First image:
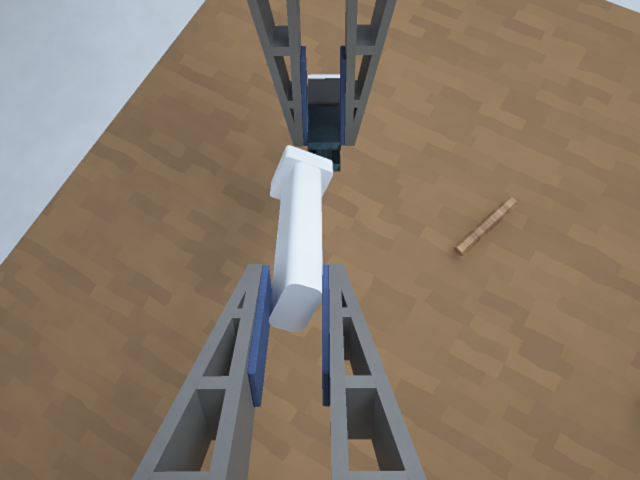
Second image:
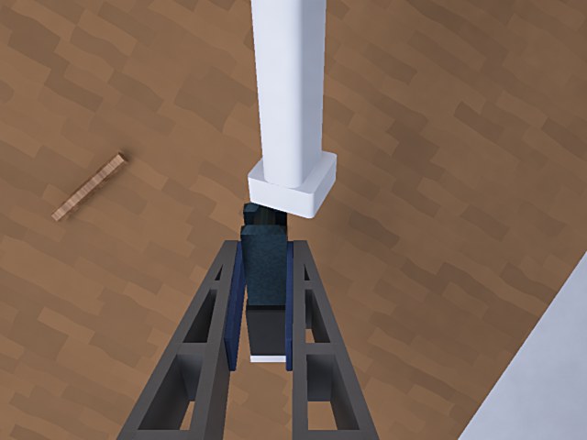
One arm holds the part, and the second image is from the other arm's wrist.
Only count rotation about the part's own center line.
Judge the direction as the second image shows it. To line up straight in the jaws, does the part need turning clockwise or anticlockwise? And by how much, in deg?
Anticlockwise, 24°

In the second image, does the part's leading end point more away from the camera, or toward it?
Away

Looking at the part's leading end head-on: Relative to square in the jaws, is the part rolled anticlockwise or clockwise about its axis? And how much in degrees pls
Anticlockwise, 24°

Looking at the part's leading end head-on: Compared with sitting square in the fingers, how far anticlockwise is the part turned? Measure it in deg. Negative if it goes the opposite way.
24

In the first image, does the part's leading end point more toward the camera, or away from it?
Away

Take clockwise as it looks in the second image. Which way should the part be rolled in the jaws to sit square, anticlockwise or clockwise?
Anticlockwise
